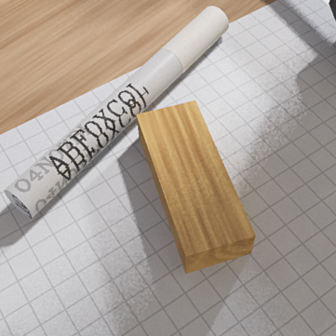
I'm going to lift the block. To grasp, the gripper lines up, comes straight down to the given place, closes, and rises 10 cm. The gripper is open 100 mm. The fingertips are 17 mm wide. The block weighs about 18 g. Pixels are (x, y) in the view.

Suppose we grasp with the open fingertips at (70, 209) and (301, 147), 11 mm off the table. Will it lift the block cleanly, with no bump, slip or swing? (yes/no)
yes
